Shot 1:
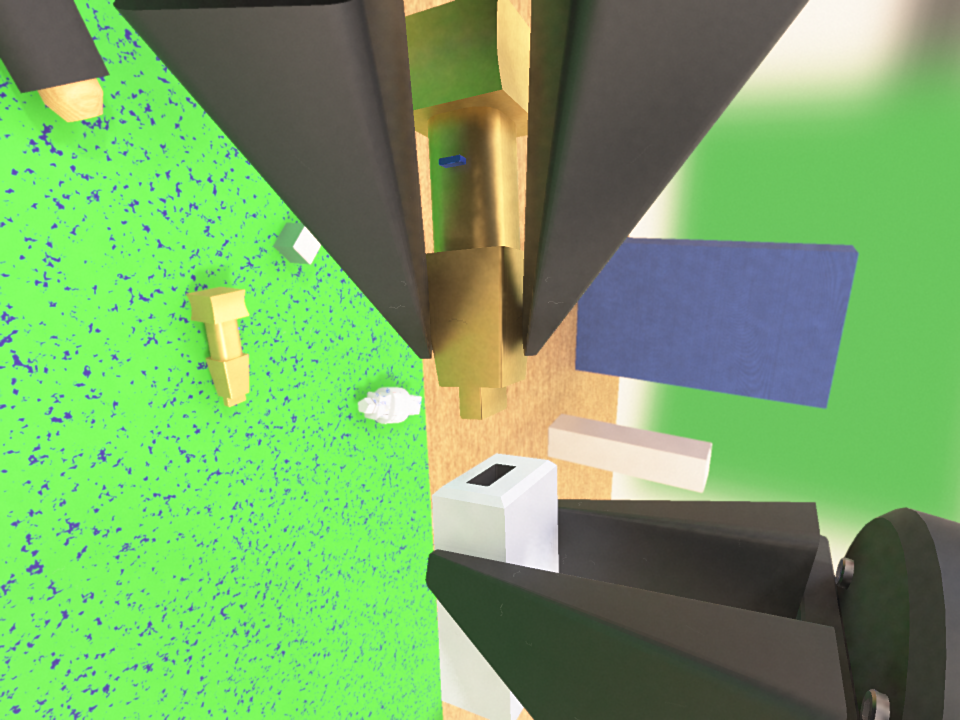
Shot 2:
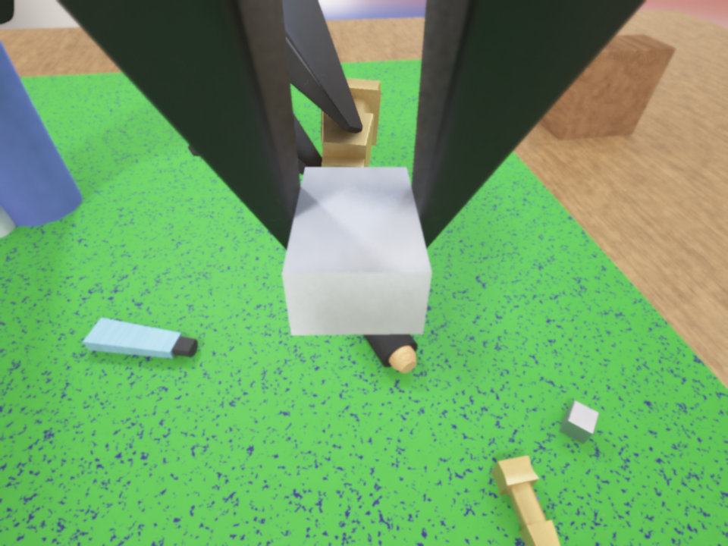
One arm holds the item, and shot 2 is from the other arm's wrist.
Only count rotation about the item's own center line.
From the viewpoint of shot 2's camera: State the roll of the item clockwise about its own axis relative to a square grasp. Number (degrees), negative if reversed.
-25
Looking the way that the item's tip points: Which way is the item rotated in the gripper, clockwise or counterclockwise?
Clockwise
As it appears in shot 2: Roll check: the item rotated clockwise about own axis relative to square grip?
No
